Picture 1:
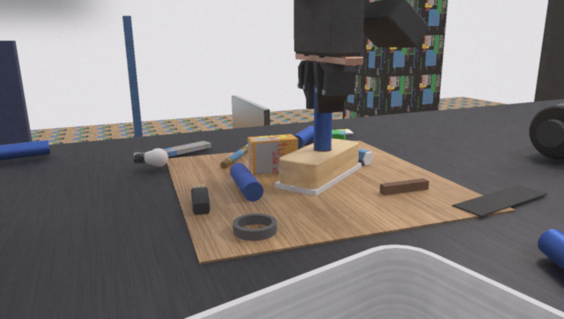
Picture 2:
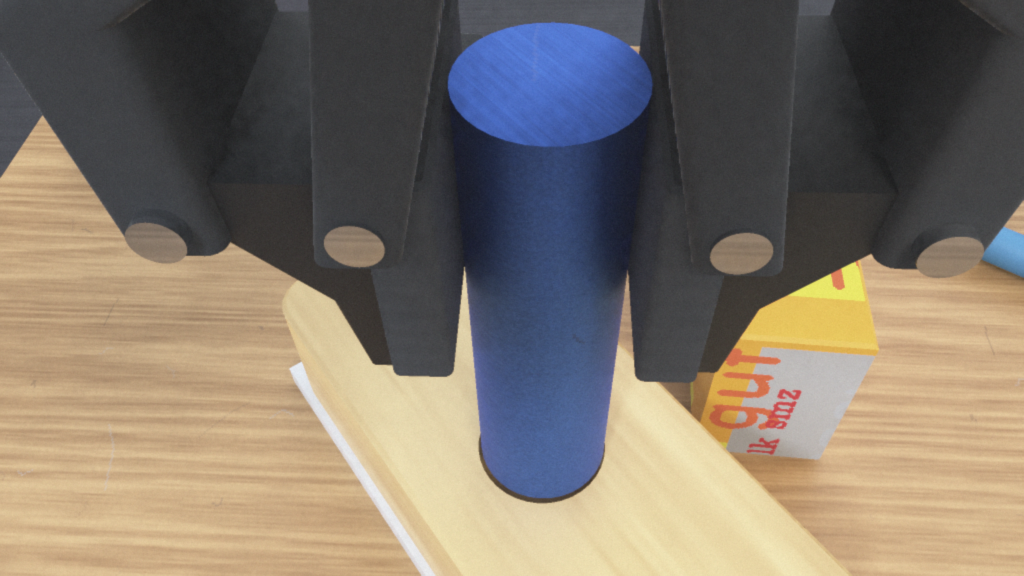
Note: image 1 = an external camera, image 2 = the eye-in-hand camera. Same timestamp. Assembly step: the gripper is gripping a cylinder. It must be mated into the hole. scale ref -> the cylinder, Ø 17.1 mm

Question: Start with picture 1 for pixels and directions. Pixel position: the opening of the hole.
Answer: (322, 149)

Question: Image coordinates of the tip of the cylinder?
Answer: (322, 148)

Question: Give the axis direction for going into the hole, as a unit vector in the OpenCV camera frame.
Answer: [0.01, 0.96, 0.27]

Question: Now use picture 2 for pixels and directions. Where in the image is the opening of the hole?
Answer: (541, 444)

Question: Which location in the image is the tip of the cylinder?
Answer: (542, 441)

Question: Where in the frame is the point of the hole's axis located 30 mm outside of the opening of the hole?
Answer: (543, 312)

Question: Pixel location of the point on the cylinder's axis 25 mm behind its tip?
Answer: (544, 334)

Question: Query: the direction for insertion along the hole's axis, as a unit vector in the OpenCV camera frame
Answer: [0.02, 0.65, 0.76]

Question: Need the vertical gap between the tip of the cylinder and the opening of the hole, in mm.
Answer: 1.0

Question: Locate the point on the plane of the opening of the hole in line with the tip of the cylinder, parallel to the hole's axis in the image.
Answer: (542, 445)

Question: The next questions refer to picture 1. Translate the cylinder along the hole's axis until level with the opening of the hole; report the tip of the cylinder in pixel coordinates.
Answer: (322, 149)

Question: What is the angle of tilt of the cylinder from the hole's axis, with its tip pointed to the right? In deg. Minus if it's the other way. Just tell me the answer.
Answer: 0

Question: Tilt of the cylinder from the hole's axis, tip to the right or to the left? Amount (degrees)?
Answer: 0°

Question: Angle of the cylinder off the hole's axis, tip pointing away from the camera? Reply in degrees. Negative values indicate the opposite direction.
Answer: 0

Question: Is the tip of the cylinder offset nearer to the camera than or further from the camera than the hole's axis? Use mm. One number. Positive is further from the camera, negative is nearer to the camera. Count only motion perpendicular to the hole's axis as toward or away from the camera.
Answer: 0.2

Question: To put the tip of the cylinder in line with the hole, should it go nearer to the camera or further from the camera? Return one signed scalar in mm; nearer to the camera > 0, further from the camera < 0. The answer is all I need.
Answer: 0.2
